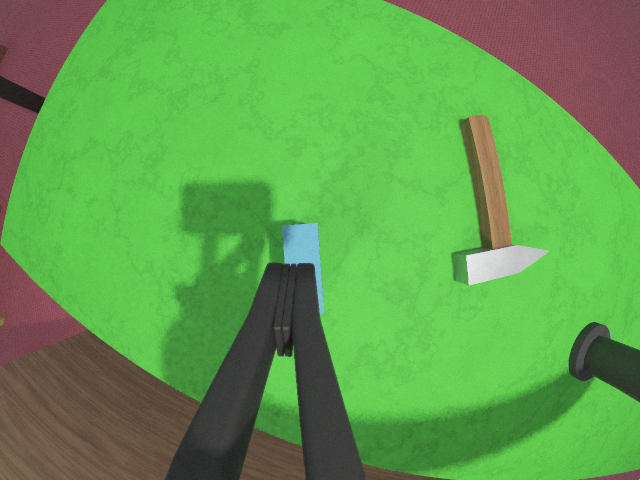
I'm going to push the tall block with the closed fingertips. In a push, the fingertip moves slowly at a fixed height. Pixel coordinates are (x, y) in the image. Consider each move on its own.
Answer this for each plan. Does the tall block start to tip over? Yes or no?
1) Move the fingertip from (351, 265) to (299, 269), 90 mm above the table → Yes
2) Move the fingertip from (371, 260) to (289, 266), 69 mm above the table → Yes
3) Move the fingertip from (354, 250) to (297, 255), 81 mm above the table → Yes
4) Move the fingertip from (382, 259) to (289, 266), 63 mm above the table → Yes
